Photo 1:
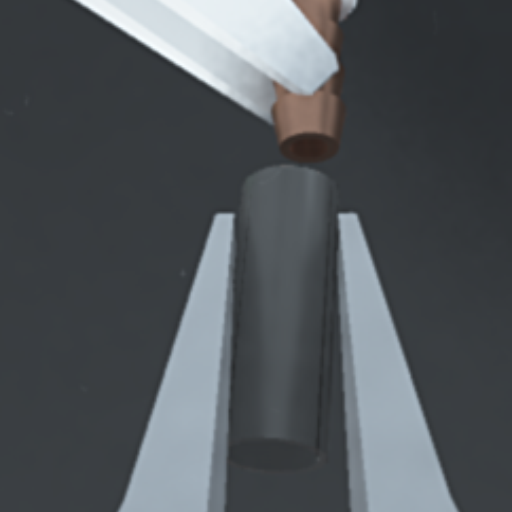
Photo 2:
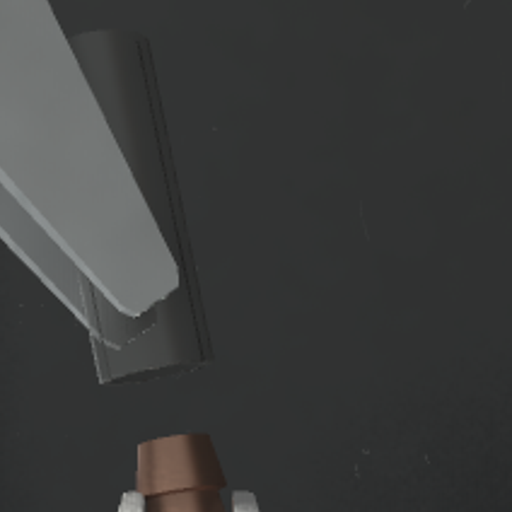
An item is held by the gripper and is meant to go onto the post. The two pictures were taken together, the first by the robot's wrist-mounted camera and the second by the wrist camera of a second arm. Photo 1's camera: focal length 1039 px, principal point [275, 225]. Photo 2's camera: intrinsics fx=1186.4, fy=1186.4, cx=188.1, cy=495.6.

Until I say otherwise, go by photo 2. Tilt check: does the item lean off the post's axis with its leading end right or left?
Right
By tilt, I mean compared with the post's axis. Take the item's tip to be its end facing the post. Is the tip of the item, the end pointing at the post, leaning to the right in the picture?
Yes
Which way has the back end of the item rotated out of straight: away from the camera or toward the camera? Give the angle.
Toward the camera, 5°
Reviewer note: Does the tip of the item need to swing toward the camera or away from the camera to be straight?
The tip needs to swing 5° toward the camera.
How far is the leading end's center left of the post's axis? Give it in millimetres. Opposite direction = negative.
1
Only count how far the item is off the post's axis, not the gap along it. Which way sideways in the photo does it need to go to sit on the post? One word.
right
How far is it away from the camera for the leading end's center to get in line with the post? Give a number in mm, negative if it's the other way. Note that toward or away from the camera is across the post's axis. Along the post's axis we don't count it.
3
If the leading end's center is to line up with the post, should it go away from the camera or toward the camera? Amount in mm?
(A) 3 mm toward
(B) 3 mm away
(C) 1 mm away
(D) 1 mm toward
B
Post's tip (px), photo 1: [309, 148]
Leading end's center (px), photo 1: [291, 191]
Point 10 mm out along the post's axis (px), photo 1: [310, 202]
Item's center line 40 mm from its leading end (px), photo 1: [272, 434]
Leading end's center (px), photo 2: [157, 373]
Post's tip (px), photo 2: [173, 440]
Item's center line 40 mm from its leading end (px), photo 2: [96, 77]
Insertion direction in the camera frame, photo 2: [0.15, 0.99, -0.08]
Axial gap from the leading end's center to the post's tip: 9 mm
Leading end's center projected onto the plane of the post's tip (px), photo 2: [167, 438]
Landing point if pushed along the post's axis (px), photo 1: [291, 143]
